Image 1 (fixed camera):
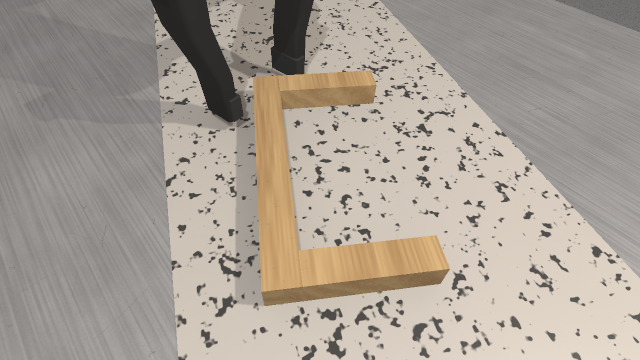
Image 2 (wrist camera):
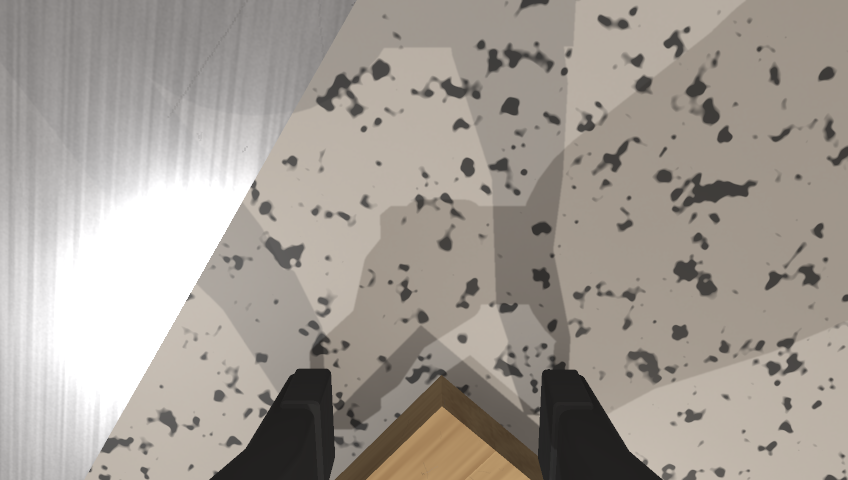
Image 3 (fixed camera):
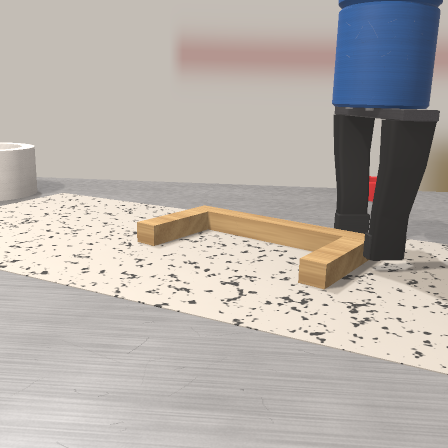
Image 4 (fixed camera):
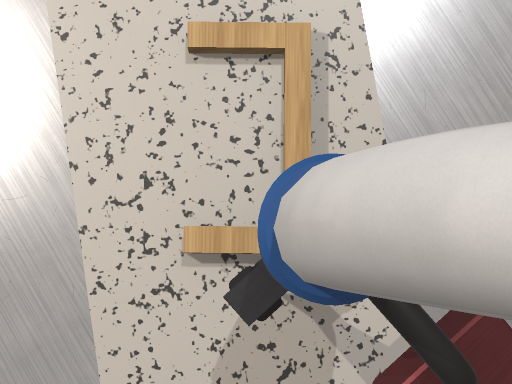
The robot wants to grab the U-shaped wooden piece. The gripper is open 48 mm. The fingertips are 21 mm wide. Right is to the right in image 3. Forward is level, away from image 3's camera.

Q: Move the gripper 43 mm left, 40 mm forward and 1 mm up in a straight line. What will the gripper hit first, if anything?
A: The U-shaped wooden piece
